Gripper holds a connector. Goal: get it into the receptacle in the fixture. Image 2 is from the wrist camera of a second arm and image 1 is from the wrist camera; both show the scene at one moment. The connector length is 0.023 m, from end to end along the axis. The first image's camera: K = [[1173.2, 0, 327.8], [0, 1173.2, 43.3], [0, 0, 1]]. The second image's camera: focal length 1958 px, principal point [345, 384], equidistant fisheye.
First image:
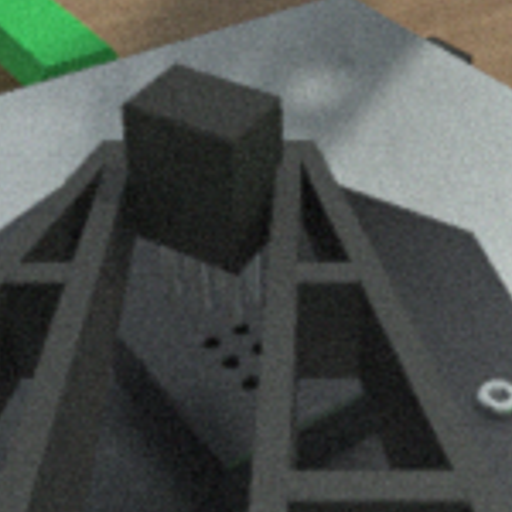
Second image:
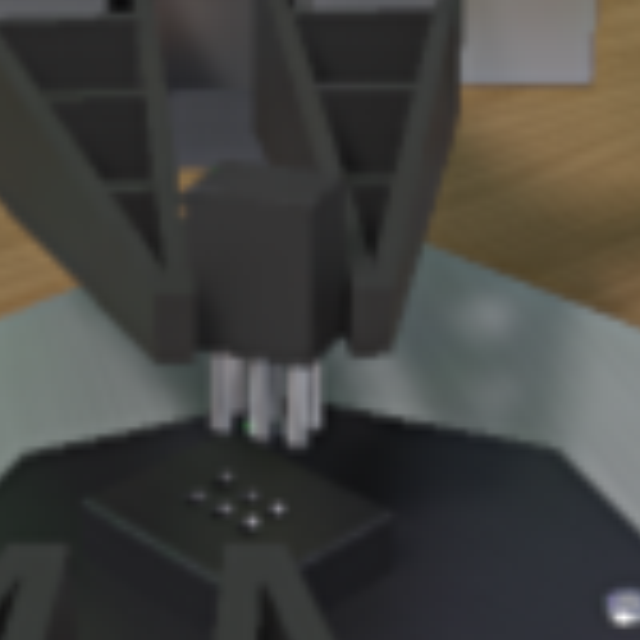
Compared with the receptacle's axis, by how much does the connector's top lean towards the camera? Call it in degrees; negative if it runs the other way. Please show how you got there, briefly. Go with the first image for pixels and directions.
If it were straight, the connector would be seen about 50° from end-on
It's seen about 47° from end-on
Its top leans 50 - 47 = 3° towards the camera, so its tip points away from the camera
So: 3
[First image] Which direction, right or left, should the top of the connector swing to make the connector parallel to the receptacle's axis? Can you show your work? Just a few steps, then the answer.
Tip at [212, 296]
20 mm back along its center line: [203, 126]
If it were straight, that would be at [209, 119]
The difference has a component of 6.2 px left
At about 11.38 px/mm, that's 6.2 / 11.38 = 0.5 mm
Its top leans asin(0.5 / 20) = 1° that way, so its tip points right
So: right
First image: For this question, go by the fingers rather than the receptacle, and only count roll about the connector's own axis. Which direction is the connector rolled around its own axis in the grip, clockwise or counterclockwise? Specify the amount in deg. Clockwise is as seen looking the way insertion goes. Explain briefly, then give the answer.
Across its tip, its midline runs from [178, 282] to [247, 311]
Square in the fingers, that would run from [171, 296] to [253, 296]
So it's rolled about 29° clockwise
So: clockwise, 29°
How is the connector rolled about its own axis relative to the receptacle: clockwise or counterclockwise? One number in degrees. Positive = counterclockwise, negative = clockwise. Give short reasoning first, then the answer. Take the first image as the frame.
Across its tip, its midline runs from [178, 282] to [247, 311]
Matched to the receptacle, that would run from [190, 274] to [235, 320]
So it's rolled about 24° counterclockwise
So: 24
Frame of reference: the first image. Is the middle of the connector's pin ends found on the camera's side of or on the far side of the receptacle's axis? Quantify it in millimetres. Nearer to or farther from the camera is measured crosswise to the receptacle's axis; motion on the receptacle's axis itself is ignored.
camera's side, 0.3 mm
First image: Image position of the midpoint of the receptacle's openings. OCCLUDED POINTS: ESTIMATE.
[245, 354]
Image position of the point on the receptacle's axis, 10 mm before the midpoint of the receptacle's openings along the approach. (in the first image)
[245, 275]
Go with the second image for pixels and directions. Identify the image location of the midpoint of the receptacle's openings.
[235, 505]
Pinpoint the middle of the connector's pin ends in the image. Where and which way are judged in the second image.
[267, 425]
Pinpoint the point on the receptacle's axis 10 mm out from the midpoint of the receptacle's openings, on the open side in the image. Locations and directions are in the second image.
[232, 408]
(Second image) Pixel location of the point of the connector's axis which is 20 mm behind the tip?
[266, 213]
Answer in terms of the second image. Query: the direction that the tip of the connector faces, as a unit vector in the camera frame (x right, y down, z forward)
[-0.01, 0.90, 0.43]
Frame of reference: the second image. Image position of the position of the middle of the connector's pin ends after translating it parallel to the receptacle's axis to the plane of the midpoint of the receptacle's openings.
[269, 499]
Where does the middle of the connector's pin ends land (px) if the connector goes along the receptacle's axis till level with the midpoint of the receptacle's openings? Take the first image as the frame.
[213, 357]
